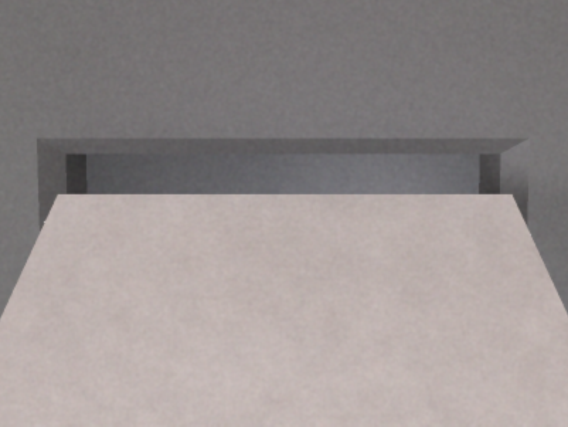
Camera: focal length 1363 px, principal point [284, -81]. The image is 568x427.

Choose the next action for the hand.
It's lined up and straight, so slide it straight in.

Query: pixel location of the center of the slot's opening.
[283, 278]

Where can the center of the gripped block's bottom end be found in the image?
[284, 306]

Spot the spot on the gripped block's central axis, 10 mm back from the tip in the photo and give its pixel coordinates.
[284, 367]

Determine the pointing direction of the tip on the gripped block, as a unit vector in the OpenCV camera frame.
[0.00, -0.16, 0.99]

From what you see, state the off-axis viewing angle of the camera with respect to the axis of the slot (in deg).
24°

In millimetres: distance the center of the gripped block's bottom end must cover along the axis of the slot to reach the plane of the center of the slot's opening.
5.3 mm

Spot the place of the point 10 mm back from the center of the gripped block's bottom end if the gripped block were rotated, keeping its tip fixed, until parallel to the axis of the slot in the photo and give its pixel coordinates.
[285, 367]

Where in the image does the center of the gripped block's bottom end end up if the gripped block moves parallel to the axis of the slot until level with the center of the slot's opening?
[284, 278]

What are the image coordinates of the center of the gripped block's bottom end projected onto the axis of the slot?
[283, 306]

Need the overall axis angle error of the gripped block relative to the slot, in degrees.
0°
